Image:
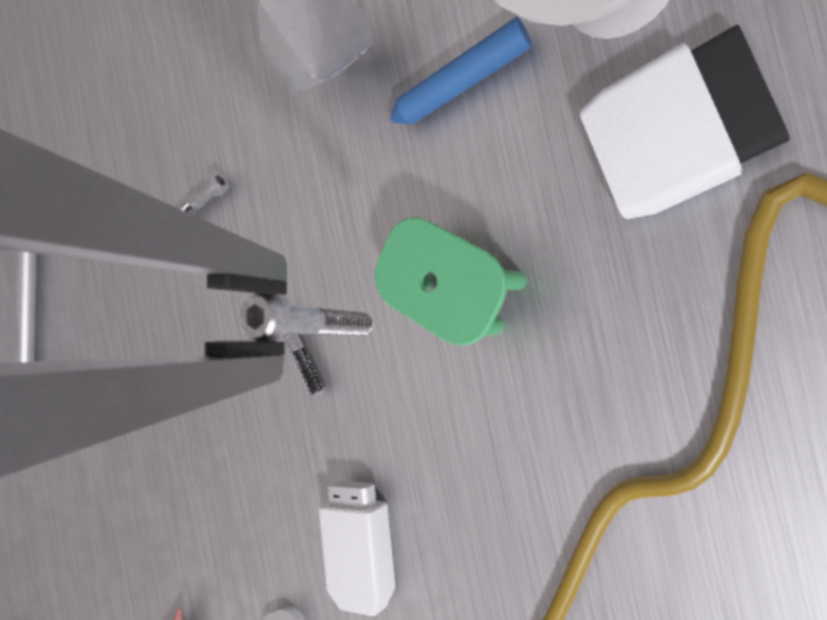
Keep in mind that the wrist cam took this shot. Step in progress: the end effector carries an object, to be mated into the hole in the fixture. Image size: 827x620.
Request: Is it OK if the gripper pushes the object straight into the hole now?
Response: Not yet. Tilt the object's rear end 5 degrees down in the image and 3 degrees farther from the camera, pivoting on its leading end. Shift the object 9.3 mm up in the image and 2.3 mm farther from the camera. Then slide it straight in.
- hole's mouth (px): (428, 282)
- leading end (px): (363, 324)
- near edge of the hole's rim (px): (437, 281)
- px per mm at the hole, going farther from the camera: 3.4
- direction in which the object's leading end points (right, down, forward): [0.47, 0.01, 0.88]
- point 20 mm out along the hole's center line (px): (384, 280)
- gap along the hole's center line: 31.6 mm
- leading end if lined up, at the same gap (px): (353, 280)
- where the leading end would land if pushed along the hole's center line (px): (437, 318)
